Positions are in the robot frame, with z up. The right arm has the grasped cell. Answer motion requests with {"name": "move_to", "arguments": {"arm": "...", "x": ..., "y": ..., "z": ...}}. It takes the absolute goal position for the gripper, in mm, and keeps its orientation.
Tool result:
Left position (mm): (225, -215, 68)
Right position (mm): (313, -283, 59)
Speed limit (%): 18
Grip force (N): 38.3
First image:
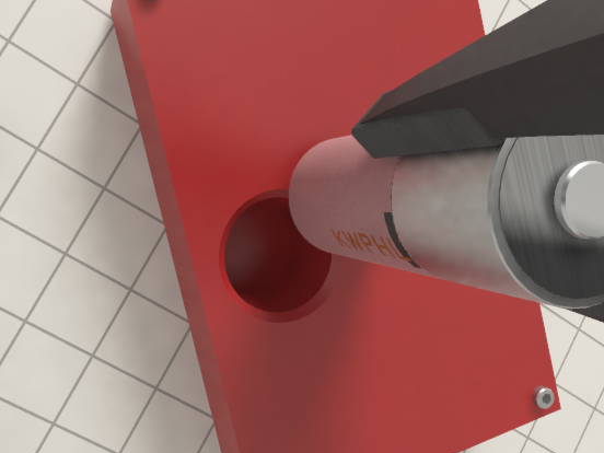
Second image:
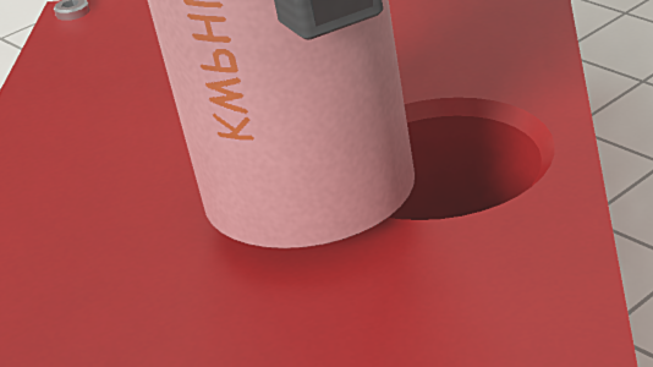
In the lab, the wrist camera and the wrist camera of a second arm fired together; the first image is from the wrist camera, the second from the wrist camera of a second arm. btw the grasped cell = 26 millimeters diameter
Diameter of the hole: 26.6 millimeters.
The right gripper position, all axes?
(313, -283, 59)
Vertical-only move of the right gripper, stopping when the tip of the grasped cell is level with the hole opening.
{"name": "move_to", "arguments": {"arm": "right", "x": 313, "y": -283, "z": 56}}
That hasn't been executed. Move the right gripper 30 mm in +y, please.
{"name": "move_to", "arguments": {"arm": "right", "x": 313, "y": -253, "z": 59}}
